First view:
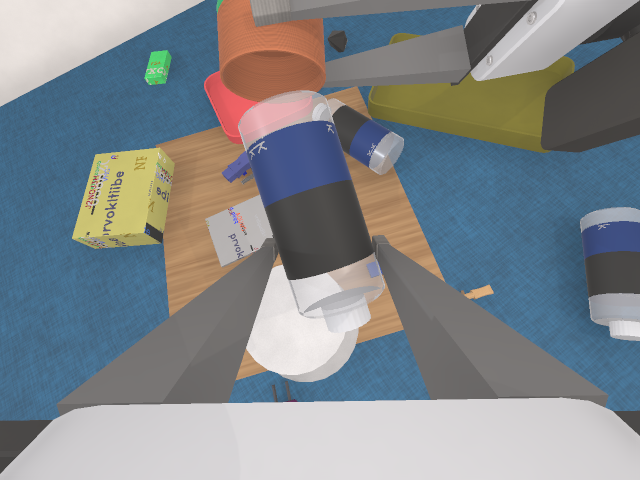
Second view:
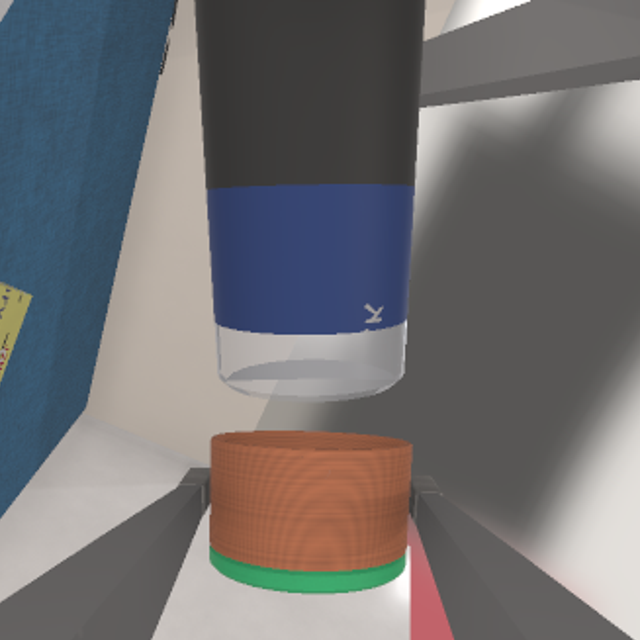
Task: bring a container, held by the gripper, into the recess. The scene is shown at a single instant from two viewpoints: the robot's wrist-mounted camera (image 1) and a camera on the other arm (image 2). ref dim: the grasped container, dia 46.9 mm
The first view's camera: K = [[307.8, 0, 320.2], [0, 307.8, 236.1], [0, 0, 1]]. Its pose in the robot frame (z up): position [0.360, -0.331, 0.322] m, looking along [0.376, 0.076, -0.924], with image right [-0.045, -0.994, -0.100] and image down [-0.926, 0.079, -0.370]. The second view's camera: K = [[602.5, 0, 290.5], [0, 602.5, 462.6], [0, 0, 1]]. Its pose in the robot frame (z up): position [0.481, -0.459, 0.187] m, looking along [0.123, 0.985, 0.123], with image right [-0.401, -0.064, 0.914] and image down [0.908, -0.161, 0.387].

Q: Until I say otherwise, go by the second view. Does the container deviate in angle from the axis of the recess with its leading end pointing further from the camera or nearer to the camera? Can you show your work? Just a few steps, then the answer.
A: If it were straight, the container would be seen about 91° from end-on
It's seen about 76° from end-on
Its tail end leans 91 - 76 = 15° nearer to the camera, so its leading end points further from the camera
Final answer: Further

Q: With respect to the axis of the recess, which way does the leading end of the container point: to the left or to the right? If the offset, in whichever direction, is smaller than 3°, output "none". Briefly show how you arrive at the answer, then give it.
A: Leading end at (310, 378)
50 mm back along its center line: (309, 159)
If it were straight, that would be at (317, 171)
The difference has a component of 7.6 px to the left
At about 4.27 px/mm, that's 7.6 / 4.27 = 1.8 mm
Its tail end leans asin(1.8 / 50) = 2° that way, so its leading end points to the right
Final answer: none

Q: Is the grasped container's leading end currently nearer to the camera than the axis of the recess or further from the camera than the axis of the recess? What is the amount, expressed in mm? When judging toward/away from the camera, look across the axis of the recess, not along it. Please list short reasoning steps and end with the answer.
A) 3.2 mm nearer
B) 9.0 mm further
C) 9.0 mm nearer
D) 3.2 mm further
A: The second view: leading end at (310, 378), recess at (311, 438)
The first view: leading end at (282, 112), recess at (274, 81)
Let g be the gap along the axis, d the offset away from the second view's camera, and s the offset to the right in the second view
s ≈ -0.8 mm
In the second view it looks 15.5 mm out along the axis: 1.0 g + 0.09 d = 15.5
In the first view it looks 3.2 mm across the axis (right is positive): -0.99 d - 0.1 s = 3.2
Solving: g = 15.8 mm, d = -3.2 mm
Final answer: A

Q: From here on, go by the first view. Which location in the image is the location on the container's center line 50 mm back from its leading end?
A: (312, 206)

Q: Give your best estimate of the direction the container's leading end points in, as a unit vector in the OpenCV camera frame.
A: [-0.31, -0.95, -0.04]

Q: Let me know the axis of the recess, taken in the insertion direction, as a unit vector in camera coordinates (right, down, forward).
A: [-0.05, -1.00, 0.00]

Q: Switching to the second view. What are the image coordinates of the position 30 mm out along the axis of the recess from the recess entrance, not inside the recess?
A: (315, 322)

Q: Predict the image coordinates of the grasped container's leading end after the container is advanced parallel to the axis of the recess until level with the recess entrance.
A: (308, 439)

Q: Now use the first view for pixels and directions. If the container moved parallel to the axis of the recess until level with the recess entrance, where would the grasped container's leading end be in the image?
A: (280, 81)
